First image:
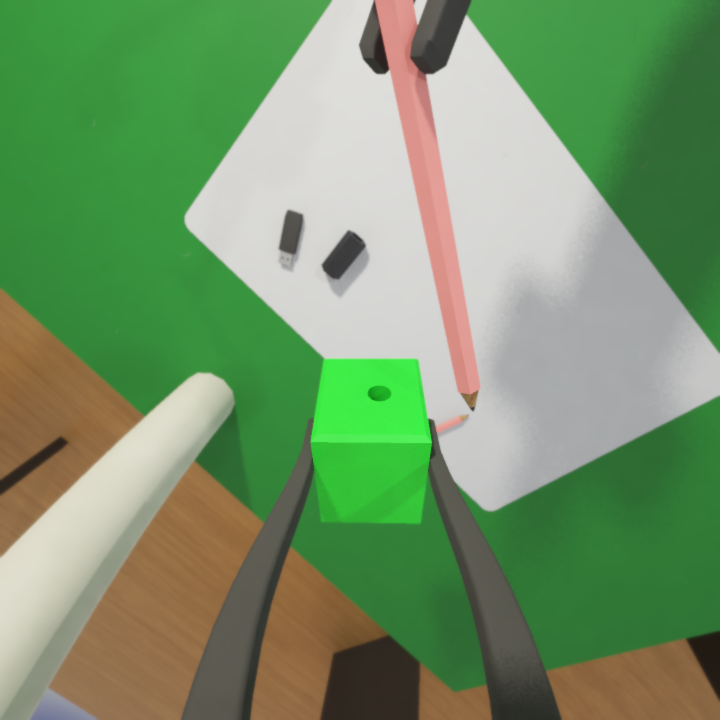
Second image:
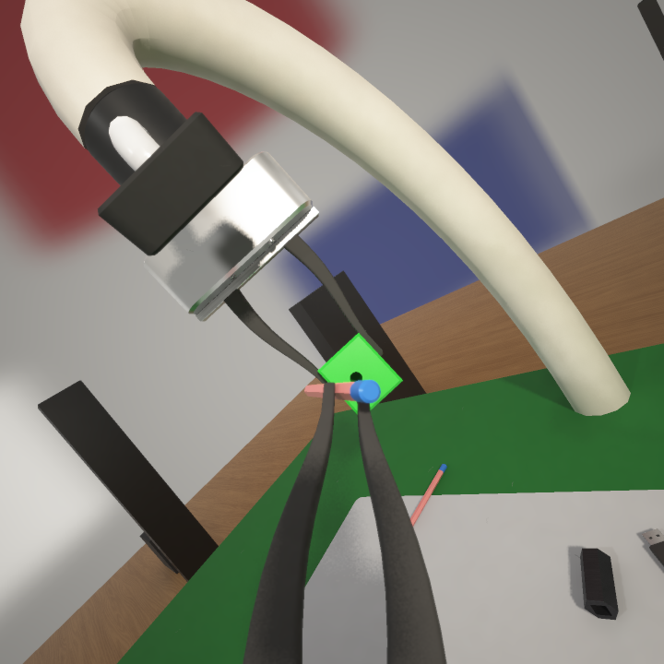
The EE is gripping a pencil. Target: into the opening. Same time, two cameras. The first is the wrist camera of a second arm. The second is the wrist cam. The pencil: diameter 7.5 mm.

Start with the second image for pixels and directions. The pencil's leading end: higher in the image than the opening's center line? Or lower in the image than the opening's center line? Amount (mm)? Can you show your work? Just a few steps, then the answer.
Leading end at (307, 390), opening at (356, 378)
Gap along the axis ≈ 7.3 mm
Pushed straight in, it lands at (308, 389)
Its miss has a component of 11.1 px toward the bottom of the picture
Scale that way ≈ 1.51 px/mm
Offset = 11.1 / 1.51 = 7.4 mm
=> 7.4 mm lower
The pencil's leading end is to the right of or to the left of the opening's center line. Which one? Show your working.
Leading end at (307, 390), opening at (356, 378)
Gap along the axis ≈ 7.3 mm
Pushed straight in, it lands at (308, 389)
Its miss has a component of 47.5 px to the left
Scale that way ≈ 1.51 px/mm
Offset = 47.5 / 1.51 = 31.5 mm
=> left
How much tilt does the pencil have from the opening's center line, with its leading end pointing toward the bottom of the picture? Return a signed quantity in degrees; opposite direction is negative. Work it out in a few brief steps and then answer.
Leading end at (307, 390)
50 mm back along its center line: (323, 390)
If it were straight, that would be at (296, 402)
The difference has a component of 11.2 px toward the top of the picture
At about 1.98 px/mm, that's 11.2 / 1.98 = 5.7 mm
Its back end leans asin(5.7 / 50) = 7° that way, so its leading end points toward the bottom of the picture
=> 7
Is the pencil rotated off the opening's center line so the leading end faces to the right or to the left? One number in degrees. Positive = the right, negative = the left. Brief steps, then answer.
Leading end at (307, 390)
50 mm back along its center line: (323, 390)
If it were straight, that would be at (296, 402)
The difference has a component of 26.4 px to the right
At about 1.96 px/mm, that's 26.4 / 1.96 = 13.5 mm
Its back end leans asin(13.5 / 50) = 16° that way, so its leading end points to the left
=> -16
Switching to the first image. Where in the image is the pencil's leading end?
(473, 410)
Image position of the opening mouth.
(379, 393)
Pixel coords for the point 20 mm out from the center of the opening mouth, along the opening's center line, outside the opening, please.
(380, 346)
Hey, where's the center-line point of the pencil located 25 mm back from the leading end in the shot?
(459, 341)
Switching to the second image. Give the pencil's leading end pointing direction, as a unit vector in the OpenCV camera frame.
[-0.23, 0.15, 0.96]
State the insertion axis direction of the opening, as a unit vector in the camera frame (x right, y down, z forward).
[0.04, 0.04, 1.00]
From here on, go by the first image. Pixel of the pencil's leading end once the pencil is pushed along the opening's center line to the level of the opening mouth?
(469, 427)
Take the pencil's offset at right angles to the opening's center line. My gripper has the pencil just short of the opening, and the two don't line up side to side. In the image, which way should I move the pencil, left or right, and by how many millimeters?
Left, 30.6 mm
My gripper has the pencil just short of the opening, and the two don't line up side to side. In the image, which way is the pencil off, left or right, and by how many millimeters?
Right, 30.6 mm
